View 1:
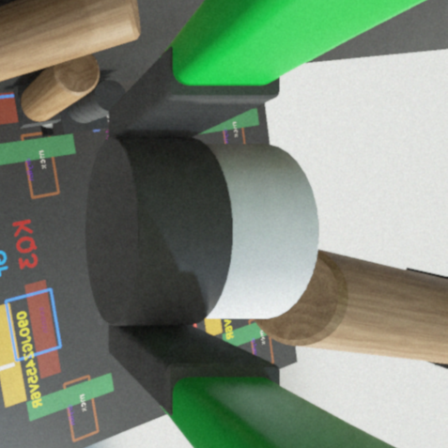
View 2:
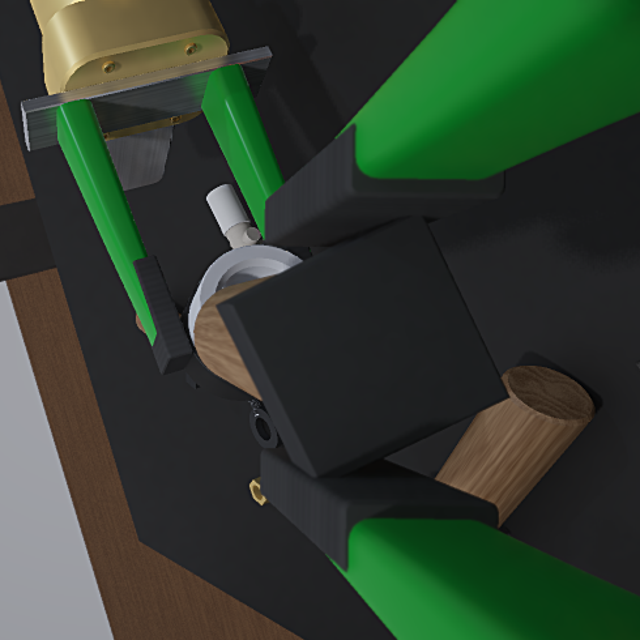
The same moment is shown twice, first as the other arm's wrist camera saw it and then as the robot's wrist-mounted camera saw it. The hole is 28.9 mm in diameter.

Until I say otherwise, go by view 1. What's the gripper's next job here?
Tilt the gripped object's tail end 8° up in the image and 21° toward the camera, pivoting on its tip. Shift the gripped object 16.7 mm up in the image and 13.1 mm toward the camera. Then guide it straight in.
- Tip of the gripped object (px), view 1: x=289, y=294
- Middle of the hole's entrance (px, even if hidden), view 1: x=255, y=231
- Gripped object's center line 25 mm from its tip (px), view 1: x=346, y=304
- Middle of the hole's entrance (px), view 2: x=264, y=303
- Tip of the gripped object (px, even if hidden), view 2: x=241, y=333
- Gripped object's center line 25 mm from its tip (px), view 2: x=262, y=335
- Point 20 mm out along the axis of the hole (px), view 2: x=285, y=277
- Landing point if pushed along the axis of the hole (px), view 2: x=227, y=351
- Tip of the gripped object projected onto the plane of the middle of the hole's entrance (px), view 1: x=229, y=294
